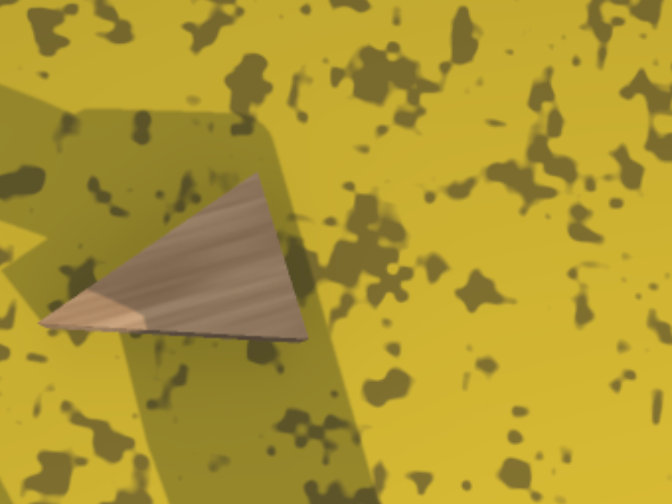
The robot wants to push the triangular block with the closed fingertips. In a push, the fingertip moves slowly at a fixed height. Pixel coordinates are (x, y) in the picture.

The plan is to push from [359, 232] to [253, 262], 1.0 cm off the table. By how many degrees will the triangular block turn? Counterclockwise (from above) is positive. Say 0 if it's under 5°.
0
